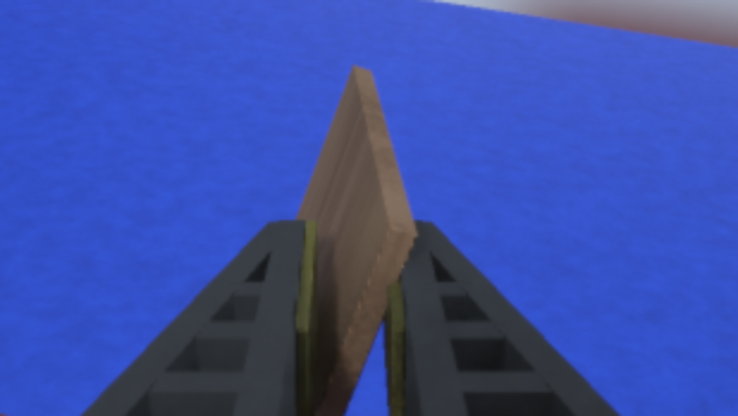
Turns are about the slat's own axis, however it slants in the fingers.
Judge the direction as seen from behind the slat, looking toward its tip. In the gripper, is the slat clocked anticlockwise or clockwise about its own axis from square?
clockwise
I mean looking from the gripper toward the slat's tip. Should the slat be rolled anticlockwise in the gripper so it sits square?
yes
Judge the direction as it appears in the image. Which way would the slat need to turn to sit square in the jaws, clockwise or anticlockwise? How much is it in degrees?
20 degrees anticlockwise
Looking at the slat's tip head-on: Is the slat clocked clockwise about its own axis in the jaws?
no
